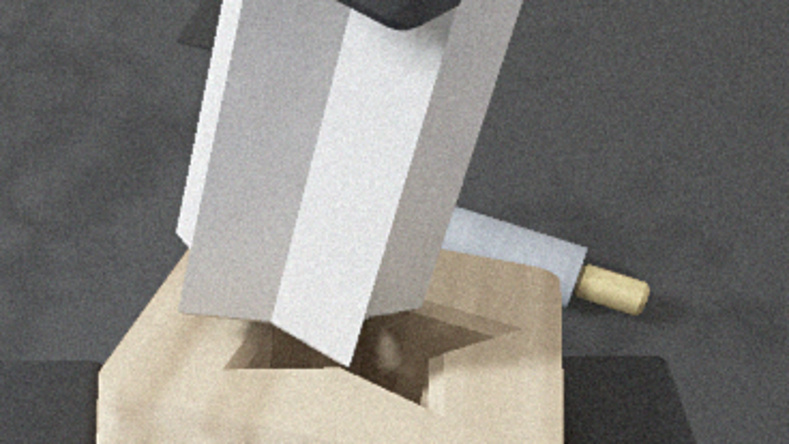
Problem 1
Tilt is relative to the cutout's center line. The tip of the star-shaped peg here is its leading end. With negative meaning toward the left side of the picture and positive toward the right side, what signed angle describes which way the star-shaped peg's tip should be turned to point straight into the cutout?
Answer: +7°
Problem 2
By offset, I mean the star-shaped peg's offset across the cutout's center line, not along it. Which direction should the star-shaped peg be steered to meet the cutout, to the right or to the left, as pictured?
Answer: It should be steered to the right.
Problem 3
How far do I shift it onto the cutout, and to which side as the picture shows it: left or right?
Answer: 5 mm to the right
